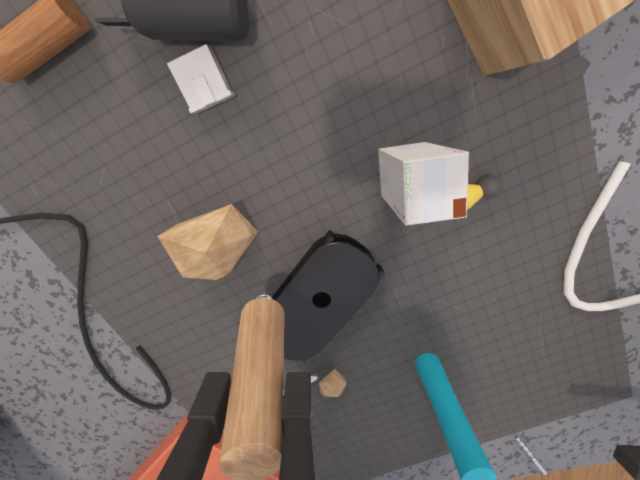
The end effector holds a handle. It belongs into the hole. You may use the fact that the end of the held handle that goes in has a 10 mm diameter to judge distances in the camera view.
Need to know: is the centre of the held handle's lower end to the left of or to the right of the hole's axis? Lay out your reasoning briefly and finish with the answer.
Tip at (264, 301), hole at (321, 300)
Gap along the axis ≈ 10.8 mm
Pushed straight in, it lands at (267, 291)
Its miss has a component of 55.1 px to the left
Scale that way ≈ 1.72 px/mm
Offset = 55.1 / 1.72 = 32.0 mm
Final answer: Left
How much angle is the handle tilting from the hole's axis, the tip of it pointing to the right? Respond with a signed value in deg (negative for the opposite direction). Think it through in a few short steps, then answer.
Tip at (264, 301)
50 mm back along its center line: (258, 375)
If it were straight, that would be at (243, 371)
The difference has a component of 15.3 px to the right
At about 2.55 px/mm, that's 15.3 / 2.55 = 6.0 mm
Its rear end leans asin(6.0 / 50) = 7° that way, so its tip points to the left
Final answer: -7
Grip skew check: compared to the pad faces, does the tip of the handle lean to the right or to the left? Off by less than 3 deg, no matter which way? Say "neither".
Left
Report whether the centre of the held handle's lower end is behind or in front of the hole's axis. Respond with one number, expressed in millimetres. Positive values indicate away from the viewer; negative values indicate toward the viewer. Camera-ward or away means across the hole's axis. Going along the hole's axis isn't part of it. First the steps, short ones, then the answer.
Tip at (264, 301), hole at (321, 300)
Gap along the axis ≈ 10.8 mm
Pushed straight in, it lands at (267, 291)
Its miss has a component of 2.2 px toward the viewer
Scale that way ≈ 1.48 px/mm
Offset = 2.2 / 1.48 = 1.5 mm
Final answer: -1.5
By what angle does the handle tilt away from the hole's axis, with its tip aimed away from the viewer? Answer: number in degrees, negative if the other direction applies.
-2
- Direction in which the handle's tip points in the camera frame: [-0.12, -0.41, 0.90]
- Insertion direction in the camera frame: [0.00, -0.37, 0.93]
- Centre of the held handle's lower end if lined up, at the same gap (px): (321, 310)
